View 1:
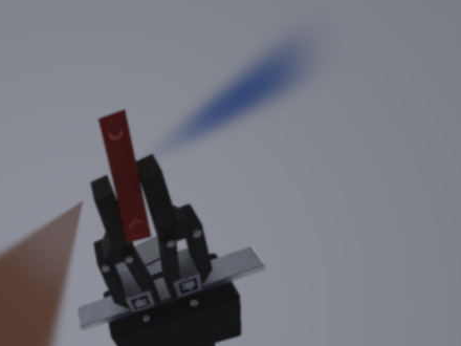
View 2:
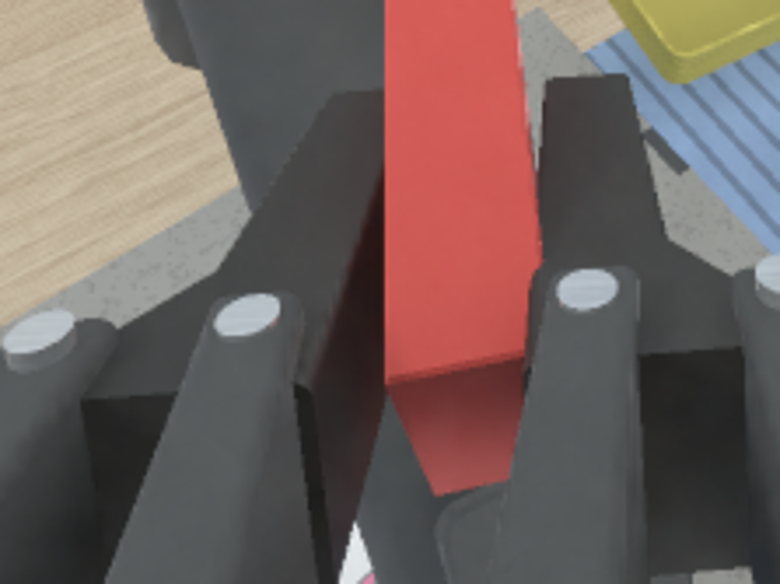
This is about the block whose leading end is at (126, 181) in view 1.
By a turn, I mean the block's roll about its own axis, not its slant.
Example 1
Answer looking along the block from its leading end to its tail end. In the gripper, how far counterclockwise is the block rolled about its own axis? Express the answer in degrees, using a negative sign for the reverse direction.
-7
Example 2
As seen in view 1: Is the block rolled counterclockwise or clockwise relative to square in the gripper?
clockwise
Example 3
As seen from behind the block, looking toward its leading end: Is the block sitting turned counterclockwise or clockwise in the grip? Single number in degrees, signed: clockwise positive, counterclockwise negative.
-7
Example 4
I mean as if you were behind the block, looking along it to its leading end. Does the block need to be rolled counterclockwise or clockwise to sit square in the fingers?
clockwise
